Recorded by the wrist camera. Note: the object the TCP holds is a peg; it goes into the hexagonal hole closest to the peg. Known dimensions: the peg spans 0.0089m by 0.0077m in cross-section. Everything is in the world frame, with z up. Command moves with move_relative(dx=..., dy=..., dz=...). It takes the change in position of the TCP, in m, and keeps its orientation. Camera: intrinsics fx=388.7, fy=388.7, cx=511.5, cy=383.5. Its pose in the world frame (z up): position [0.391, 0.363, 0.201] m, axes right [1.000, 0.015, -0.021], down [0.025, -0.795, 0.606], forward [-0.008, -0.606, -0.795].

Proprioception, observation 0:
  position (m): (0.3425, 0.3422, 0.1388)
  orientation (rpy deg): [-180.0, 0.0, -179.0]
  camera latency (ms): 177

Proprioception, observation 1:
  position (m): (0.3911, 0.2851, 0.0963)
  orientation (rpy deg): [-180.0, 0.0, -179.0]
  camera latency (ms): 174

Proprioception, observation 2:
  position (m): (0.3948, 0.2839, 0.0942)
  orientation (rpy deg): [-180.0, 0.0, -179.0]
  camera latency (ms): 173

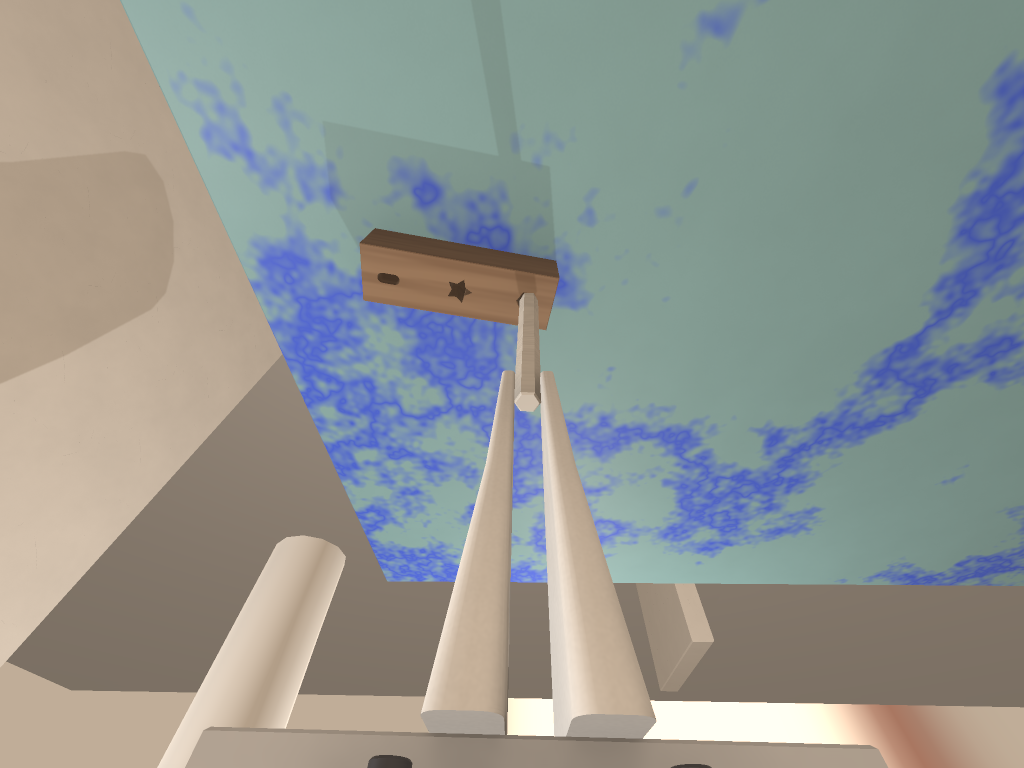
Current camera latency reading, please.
173 ms
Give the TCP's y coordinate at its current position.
0.2839
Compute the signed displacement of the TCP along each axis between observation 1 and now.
(0.0037, -0.0012, -0.0021)
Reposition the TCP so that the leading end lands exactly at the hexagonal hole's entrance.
move_relative(dx=-0.0007, dy=-0.0018, dz=-0.0014)
